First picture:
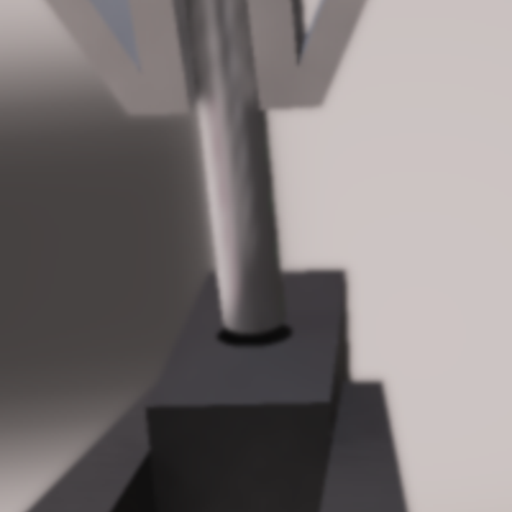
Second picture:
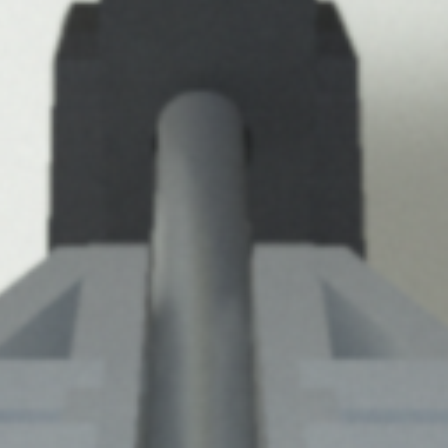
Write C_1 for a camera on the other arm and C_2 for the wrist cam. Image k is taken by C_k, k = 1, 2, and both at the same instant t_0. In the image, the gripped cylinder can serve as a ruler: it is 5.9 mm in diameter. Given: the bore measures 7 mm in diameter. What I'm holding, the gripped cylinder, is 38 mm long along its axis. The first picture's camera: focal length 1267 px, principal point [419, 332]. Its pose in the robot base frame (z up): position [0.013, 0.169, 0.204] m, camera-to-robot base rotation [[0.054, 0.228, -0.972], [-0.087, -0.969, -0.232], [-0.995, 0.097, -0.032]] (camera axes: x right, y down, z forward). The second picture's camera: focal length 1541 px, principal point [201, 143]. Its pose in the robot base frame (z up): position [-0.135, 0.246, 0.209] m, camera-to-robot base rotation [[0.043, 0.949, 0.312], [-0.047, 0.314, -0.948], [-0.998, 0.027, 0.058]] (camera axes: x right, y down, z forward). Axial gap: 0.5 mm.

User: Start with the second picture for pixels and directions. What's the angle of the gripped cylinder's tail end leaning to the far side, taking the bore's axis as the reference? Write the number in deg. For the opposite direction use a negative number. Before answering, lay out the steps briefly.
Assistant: If it were straight, the gripped cylinder would be seen about 24° from end-on
It's seen about 31° from end-on
Its tail end leans 31 - 24 = 7° to the far side, so its leading end points to the near side
Final answer: 7
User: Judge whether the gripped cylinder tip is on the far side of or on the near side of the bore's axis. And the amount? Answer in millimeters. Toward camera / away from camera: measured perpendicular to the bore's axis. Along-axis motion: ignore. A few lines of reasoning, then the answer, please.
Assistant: The second picture: leading end at [201, 124], bore at [202, 146]
The first picture: leading end at [255, 322], bore at [254, 333]
Let g be the gap along the axis, d the offset away from the second picture's camera, and s the offset to the right in the second picture
s ≈ 0.0 mm
In the second picture it looks -1.5 mm out along the axis: 0.43 g + 0.9 d = -1.5
In the first picture it looks 1.1 mm out along the axis: 0.94 g - 0.34 d - 0.03 s = 1.1
Solving: g = 0.5 mm, d = -1.9 mm
Final answer: near side, 1.9 mm
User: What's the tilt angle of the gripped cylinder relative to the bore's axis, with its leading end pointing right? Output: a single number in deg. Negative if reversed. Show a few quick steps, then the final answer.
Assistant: Leading end at [201, 124]
30 mm back along its center line: [201, 418]
If it were straight, that would be at [212, 363]
The difference has a component of 13.6 px left
At about 19.09 px/mm, that's 13.6 / 19.09 = 0.7 mm
Its tail end leans asin(0.7 / 30) = 1° that way, so its leading end points right
Final answer: 1
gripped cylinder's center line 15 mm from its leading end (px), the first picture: [239, 169]
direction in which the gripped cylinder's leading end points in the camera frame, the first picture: [0.04, 0.89, 0.45]
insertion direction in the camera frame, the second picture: [-0.02, -0.42, 0.91]
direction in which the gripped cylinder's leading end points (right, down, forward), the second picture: [0.00, -0.53, 0.85]
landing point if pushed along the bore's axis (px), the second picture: [201, 122]
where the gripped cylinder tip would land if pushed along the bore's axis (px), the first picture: [255, 326]
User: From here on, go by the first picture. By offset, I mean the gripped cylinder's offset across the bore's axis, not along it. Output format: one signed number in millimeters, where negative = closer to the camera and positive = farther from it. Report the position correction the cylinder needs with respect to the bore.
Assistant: -1.9
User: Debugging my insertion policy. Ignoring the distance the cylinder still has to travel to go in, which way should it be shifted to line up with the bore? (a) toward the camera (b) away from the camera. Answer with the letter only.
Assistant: a
